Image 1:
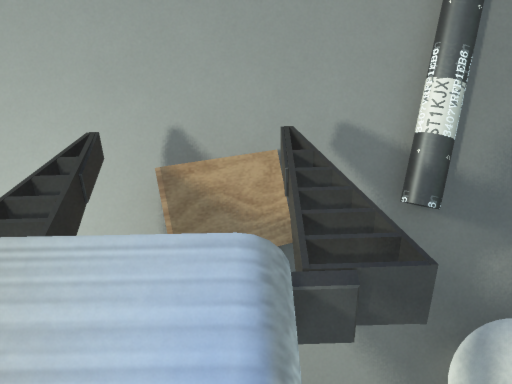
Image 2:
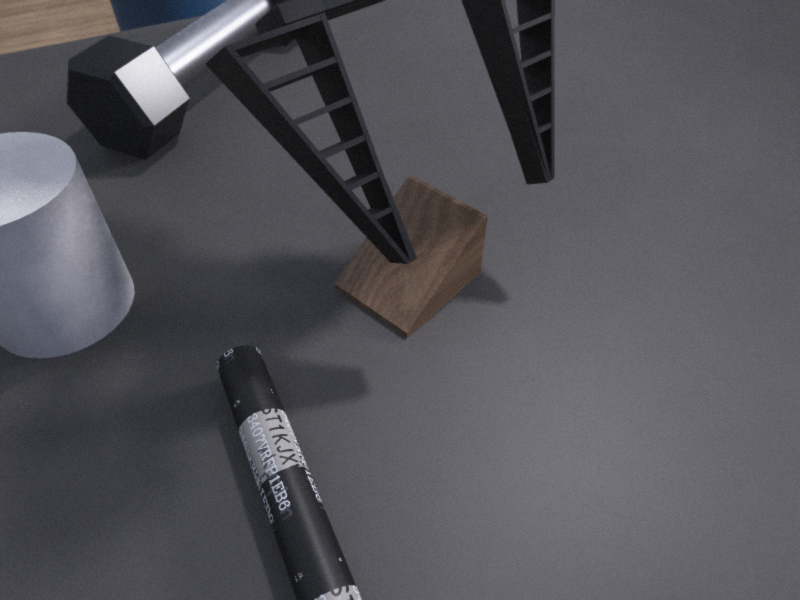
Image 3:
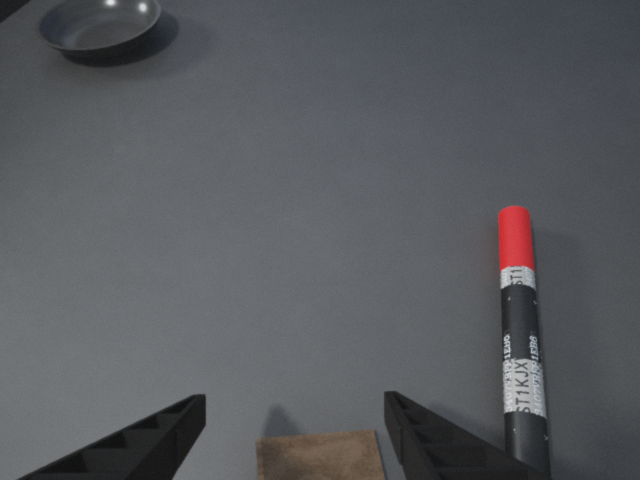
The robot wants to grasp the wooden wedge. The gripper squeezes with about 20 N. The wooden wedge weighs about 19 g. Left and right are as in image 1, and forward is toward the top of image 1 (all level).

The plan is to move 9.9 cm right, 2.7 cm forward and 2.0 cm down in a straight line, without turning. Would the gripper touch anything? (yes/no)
no
